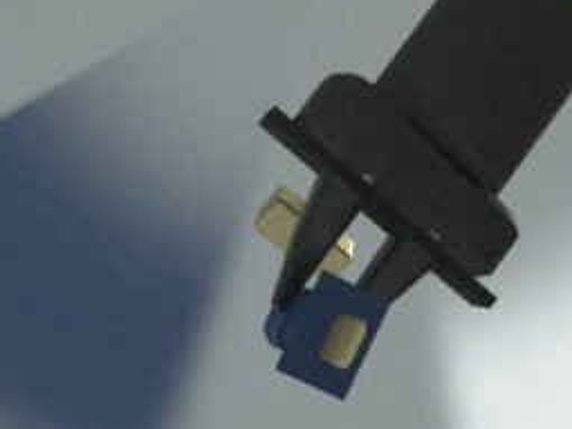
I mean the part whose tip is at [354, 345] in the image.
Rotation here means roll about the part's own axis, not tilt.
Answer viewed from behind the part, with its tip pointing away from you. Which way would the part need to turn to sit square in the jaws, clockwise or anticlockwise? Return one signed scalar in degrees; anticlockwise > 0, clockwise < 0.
+11
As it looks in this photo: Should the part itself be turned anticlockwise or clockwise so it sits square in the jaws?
clockwise
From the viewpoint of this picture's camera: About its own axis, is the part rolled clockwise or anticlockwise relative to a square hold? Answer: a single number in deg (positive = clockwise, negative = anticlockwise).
-11
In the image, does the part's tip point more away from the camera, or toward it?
toward
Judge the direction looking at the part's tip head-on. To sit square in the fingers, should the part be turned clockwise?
yes
